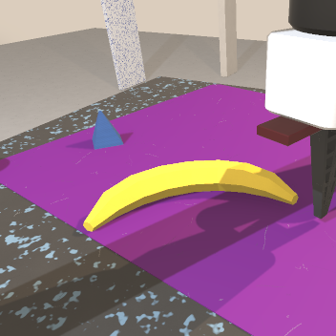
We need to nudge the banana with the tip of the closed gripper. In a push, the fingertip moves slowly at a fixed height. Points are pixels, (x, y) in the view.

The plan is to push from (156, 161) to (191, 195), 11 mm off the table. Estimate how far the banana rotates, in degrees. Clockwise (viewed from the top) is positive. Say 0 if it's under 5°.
-25
